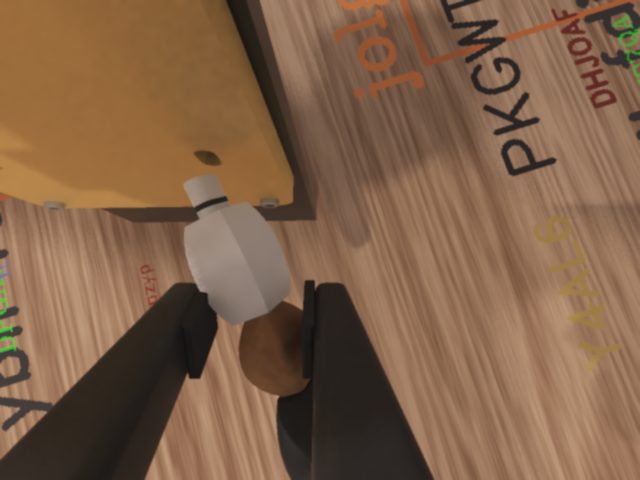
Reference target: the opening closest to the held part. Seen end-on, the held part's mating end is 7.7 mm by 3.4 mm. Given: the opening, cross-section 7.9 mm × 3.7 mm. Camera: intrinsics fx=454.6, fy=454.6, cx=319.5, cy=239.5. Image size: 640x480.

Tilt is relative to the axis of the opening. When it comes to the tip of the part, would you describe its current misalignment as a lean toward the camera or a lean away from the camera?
Toward

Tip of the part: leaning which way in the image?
Left

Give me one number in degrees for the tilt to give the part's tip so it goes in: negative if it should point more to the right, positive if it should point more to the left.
-27°

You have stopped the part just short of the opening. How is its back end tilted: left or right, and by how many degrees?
Right, 27°

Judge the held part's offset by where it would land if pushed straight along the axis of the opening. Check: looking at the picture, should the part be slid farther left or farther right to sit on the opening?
Farther right

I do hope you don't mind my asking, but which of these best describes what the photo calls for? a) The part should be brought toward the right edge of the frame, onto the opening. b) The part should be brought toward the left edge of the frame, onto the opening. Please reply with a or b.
a
